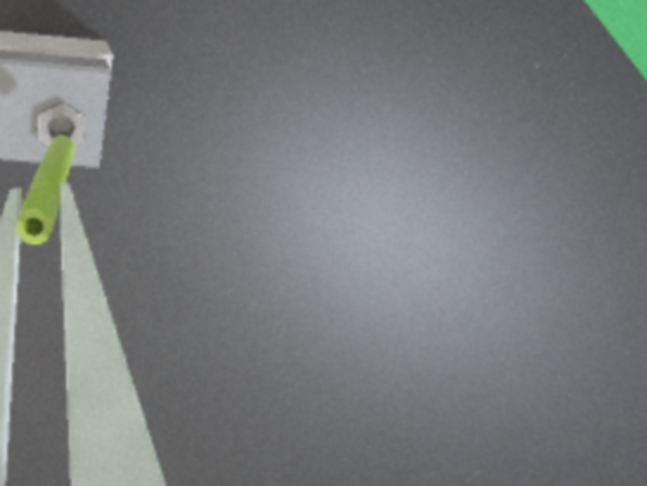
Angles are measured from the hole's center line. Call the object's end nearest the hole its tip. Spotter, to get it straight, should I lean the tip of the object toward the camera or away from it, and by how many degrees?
Toward the camera, 3°
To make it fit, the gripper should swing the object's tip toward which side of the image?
Left
